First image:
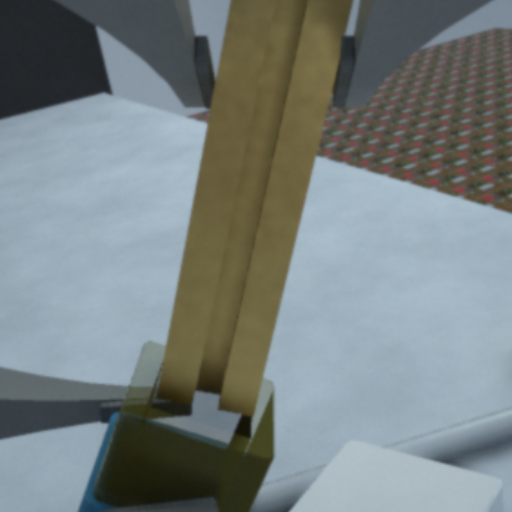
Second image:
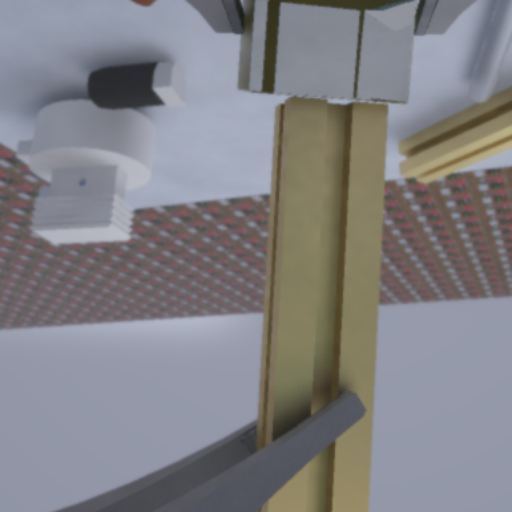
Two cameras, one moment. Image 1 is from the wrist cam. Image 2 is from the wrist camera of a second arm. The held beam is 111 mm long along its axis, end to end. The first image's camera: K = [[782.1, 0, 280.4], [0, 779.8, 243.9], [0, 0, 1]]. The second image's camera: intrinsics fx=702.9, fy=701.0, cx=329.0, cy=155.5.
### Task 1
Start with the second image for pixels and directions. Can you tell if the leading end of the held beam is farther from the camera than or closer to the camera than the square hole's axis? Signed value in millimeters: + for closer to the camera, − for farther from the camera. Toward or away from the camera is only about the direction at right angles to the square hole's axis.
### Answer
-1

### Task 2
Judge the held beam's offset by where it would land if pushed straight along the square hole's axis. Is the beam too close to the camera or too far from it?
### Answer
Too far

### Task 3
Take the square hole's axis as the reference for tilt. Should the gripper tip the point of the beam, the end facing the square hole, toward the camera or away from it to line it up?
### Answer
Toward the camera

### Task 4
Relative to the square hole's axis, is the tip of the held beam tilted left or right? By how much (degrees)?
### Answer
1 deg left
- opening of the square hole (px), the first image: [205, 395]
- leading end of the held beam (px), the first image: [209, 382]
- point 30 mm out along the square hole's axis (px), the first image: [254, 272]
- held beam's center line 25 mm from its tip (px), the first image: [231, 277]
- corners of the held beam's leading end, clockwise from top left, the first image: [169, 350], [256, 367], [253, 416], [156, 398]
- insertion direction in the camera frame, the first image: [-0.35, 0.88, 0.32]
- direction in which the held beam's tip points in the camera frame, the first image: [-0.21, 0.91, 0.34]
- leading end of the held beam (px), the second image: [329, 105]
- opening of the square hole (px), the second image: [316, 96]
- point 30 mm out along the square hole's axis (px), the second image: [306, 235]
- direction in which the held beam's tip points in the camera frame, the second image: [0.05, -1.00, 0.05]
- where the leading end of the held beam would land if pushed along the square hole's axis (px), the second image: [329, 97]
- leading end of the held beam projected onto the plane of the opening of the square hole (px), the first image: [206, 388]

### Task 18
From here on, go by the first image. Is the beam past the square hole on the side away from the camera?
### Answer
Yes

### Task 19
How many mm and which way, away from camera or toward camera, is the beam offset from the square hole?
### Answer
3 mm away from the camera.
